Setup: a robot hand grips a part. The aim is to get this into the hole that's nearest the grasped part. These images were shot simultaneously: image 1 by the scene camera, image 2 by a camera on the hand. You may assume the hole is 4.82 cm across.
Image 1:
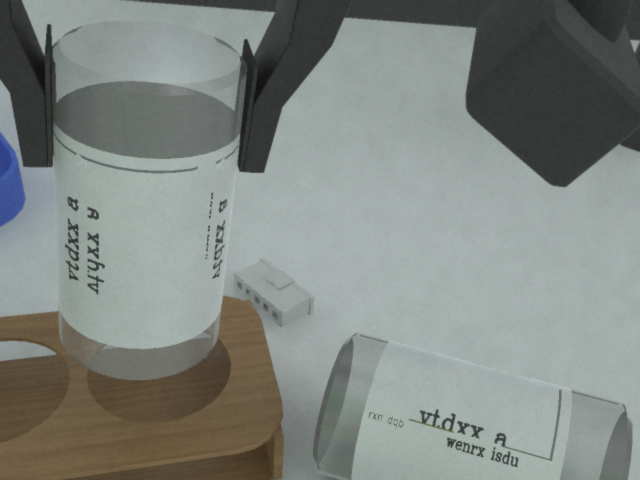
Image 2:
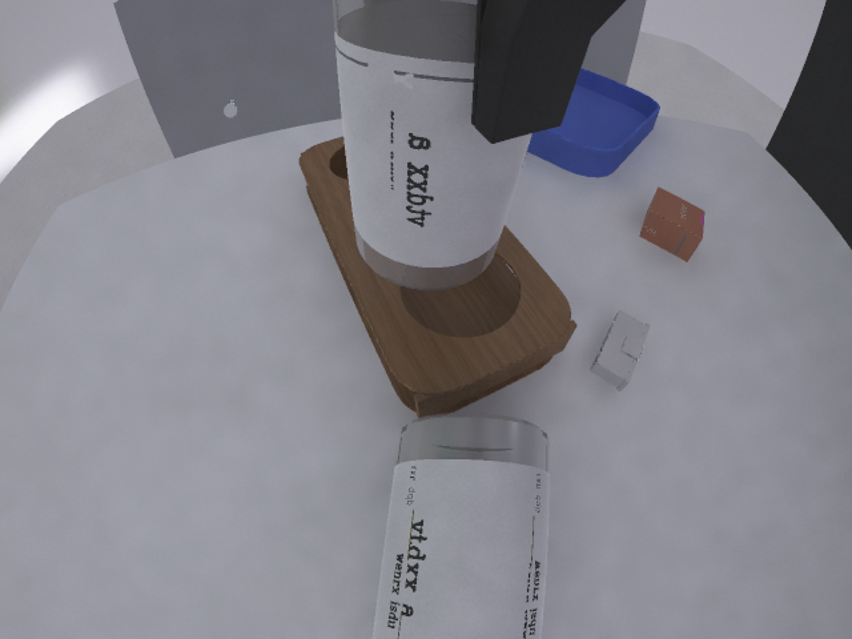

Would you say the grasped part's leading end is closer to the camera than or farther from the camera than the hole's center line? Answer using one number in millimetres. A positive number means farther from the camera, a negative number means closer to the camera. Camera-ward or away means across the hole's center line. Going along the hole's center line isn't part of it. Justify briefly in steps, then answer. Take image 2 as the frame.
Image 2: lower end at (426, 235), hole at (461, 285)
Image 1: lower end at (140, 331), hole at (159, 368)
Let g be the gap along the axis, d the offset away from image 2's camera, and s the offset to the right in image 2
s ≈ -13.0 mm
In image 2 it looks 16.0 mm out along the axis: 0.63 g + 0.78 d + 0.05 s = 16.0
In image 1 it looks -4.8 mm across the axis (right is positive): -0.88 d + 0.48 s = -4.8
Solving: g = 28.5 mm, d = -1.6 mm
Final answer: -1.6
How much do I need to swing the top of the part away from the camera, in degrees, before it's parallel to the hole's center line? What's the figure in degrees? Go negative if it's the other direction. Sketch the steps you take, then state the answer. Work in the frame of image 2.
Lower end at (426, 235)
50 mm back along its center line: (439, 103)
If it were straight, that would be at (422, 95)
The difference has a component of 6.1 px closer to the camera
At about 1.53 px/mm, that's 6.1 / 1.53 = 4.0 mm
Its top leans asin(4.0 / 50) = 5° that way, so its lower end points farther from the camera
Final answer: 5
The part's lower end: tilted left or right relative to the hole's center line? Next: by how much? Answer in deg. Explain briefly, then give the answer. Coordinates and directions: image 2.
Lower end at (426, 235)
50 mm back along its center line: (439, 103)
If it were straight, that would be at (422, 95)
The difference has a component of 17.1 px right
At about 4.05 px/mm, that's 17.1 / 4.05 = 4.2 mm
Its top leans asin(4.2 / 50) = 5° that way, so its lower end points left
Final answer: left, 5 degrees
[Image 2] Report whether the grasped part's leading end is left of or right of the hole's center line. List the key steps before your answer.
Lower end at (426, 235), hole at (461, 285)
Gap along the axis ≈ 28.6 mm
Pushed straight in, it lands at (428, 287)
Its miss has a component of 32.8 px left
Scale that way ≈ 2.53 px/mm
Offset = 32.8 / 2.53 = 13.0 mm
Final answer: left
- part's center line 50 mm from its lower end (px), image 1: (146, 188)
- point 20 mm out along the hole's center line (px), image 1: (155, 324)
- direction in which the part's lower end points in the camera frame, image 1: [-0.15, 0.84, 0.52]
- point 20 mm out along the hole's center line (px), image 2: (463, 250)
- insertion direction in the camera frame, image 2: [0.02, 0.56, 0.83]
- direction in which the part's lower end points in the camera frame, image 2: [-0.06, 0.49, 0.87]
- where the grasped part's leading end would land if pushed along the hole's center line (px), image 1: (147, 396)
